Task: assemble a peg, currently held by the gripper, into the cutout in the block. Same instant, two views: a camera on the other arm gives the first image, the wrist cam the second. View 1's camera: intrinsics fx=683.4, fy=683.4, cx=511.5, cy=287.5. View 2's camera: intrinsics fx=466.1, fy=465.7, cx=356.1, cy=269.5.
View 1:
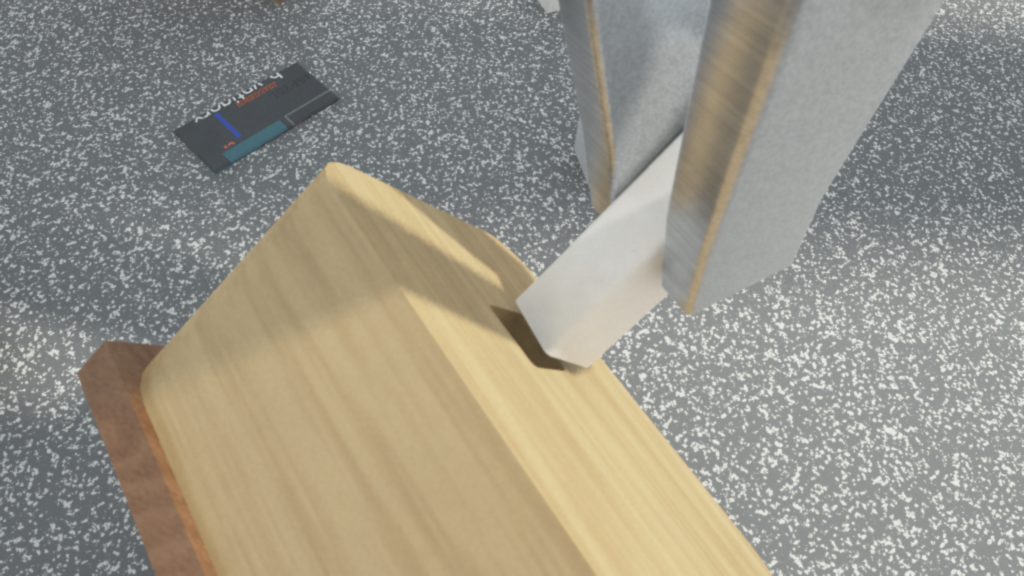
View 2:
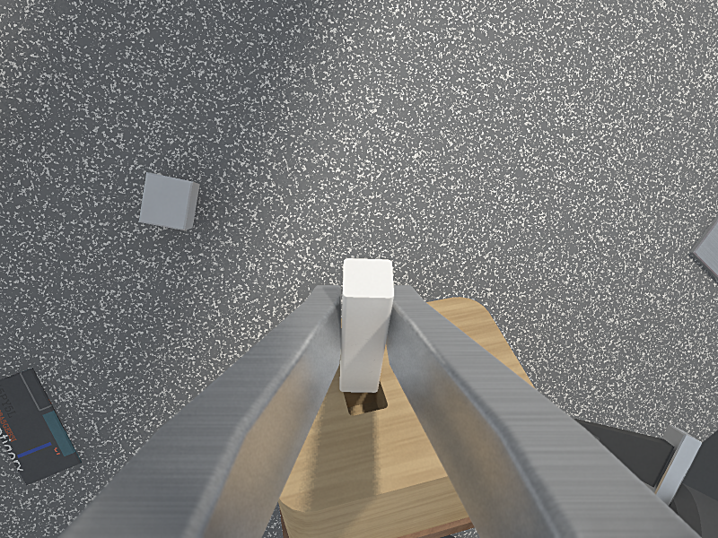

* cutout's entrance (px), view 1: (528, 338)
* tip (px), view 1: (552, 333)
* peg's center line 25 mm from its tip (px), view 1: (649, 240)
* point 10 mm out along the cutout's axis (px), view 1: (568, 301)
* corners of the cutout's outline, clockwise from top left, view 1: (487, 303), (522, 313), (567, 371), (534, 367)
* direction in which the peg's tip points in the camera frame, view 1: [-0.66, 0.67, 0.33]
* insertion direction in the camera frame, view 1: [-0.70, 0.67, 0.23]
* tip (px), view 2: (358, 374)
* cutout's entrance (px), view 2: (364, 394)
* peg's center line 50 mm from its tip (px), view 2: (366, 291)
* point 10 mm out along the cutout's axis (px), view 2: (364, 379)
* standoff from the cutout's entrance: 2.2 mm
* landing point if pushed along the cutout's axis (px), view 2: (358, 378)
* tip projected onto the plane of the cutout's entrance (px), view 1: (543, 341)
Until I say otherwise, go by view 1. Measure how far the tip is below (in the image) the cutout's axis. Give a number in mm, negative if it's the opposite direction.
2.3
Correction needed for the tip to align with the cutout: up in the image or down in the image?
up
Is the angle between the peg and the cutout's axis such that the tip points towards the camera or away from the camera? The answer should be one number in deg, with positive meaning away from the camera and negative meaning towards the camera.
6
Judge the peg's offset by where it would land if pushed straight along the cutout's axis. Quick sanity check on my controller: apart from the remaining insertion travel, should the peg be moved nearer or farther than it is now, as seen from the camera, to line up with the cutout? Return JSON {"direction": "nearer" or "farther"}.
{"direction": "nearer"}
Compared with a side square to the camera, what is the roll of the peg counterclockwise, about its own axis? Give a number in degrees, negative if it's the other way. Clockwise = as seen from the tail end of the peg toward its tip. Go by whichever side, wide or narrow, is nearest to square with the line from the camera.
-34
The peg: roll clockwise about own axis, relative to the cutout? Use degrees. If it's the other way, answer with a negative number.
14
